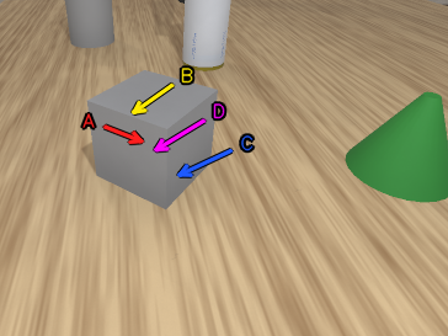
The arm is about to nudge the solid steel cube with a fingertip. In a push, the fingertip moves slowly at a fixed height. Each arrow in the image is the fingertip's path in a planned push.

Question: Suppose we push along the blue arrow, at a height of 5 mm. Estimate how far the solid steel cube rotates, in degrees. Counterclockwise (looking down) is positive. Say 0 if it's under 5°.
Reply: -31
